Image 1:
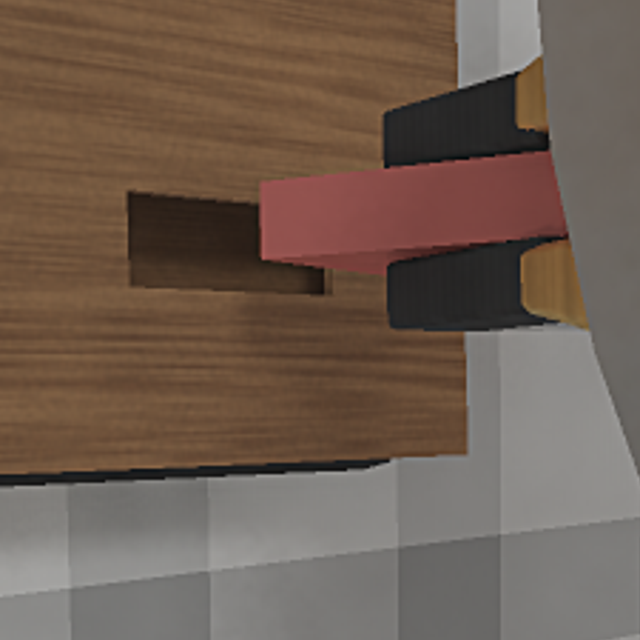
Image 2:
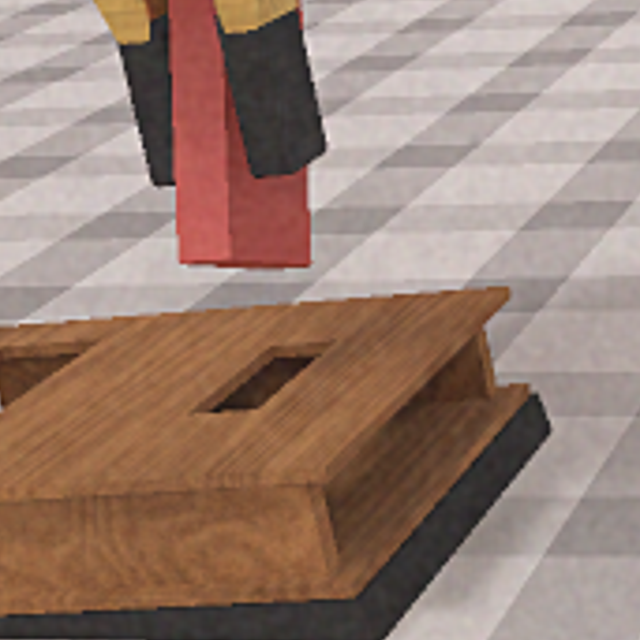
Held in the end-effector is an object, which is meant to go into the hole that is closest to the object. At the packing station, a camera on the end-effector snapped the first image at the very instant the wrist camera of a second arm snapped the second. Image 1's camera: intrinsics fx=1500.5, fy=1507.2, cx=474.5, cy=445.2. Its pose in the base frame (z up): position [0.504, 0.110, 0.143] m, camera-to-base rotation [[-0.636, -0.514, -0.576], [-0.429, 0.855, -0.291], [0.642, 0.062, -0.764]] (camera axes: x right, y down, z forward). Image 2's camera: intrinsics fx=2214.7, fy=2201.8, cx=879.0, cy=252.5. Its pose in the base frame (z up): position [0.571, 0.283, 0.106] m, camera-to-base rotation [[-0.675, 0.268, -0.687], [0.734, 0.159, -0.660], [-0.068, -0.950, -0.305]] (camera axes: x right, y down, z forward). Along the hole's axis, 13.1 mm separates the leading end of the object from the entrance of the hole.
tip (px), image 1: (327, 232)
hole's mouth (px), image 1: (235, 245)
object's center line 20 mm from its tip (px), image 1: (528, 215)
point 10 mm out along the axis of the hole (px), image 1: (293, 233)
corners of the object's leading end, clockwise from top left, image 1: (257, 182), (388, 208), (389, 276), (258, 259)
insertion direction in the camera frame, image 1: [-0.64, 0.01, 0.77]
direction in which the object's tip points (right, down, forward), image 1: [-0.87, 0.00, 0.49]
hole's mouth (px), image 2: (264, 376)
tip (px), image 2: (247, 266)
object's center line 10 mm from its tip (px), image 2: (244, 180)
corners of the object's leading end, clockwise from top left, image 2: (177, 264), (230, 261), (311, 267), (262, 270)
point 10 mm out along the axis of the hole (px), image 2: (245, 295)
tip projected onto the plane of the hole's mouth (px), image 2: (271, 371)
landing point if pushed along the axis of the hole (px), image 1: (249, 248)
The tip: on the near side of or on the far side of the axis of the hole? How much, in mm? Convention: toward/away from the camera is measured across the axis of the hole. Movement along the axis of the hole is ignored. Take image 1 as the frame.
far side, 1.4 mm
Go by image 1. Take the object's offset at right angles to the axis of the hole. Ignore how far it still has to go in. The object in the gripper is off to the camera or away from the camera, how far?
Away from the camera, 1.4 mm.
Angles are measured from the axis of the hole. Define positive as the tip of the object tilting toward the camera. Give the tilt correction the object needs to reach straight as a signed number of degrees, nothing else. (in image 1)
-20
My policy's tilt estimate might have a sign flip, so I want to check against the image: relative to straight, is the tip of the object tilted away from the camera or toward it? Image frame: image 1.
The tip is tilted toward the camera.
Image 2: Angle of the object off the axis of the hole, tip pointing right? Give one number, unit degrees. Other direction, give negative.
-11
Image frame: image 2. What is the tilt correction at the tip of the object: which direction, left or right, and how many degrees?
Right, 11°
